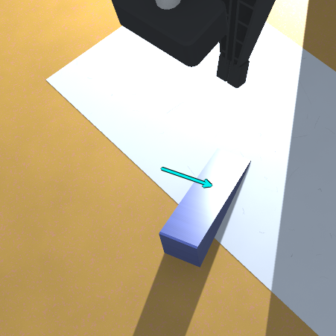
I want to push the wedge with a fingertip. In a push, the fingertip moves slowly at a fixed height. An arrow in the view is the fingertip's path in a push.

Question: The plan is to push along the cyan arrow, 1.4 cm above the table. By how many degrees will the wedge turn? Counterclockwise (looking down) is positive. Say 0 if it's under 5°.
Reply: -24
